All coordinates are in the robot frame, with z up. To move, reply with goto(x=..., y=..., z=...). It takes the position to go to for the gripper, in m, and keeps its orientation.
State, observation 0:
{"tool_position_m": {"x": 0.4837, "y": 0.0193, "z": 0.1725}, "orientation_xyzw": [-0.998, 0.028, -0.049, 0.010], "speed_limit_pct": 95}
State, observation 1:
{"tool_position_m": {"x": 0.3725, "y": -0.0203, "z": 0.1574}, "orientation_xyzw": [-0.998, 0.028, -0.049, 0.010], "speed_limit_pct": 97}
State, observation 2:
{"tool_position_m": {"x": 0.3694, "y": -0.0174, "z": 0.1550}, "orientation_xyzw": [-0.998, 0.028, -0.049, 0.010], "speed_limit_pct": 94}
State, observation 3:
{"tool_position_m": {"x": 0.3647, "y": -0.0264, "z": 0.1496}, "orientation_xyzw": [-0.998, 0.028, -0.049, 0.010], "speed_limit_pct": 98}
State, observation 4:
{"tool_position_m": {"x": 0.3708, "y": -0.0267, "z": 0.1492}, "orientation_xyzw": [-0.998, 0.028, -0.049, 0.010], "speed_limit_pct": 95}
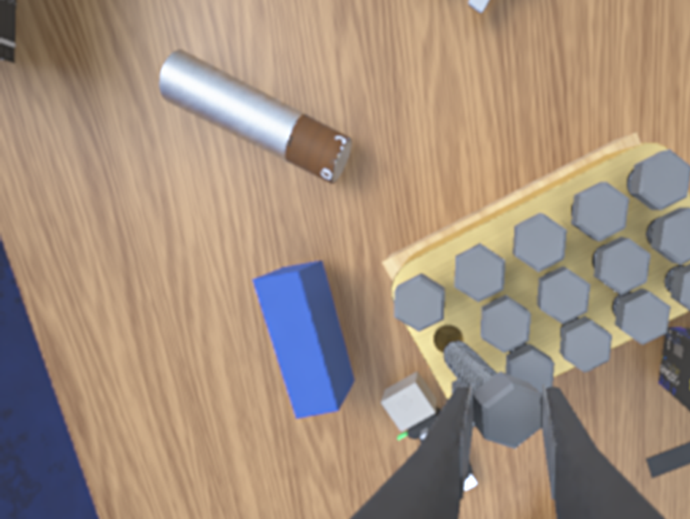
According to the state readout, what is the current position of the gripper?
{"x": 0.3708, "y": -0.0267, "z": 0.1492}
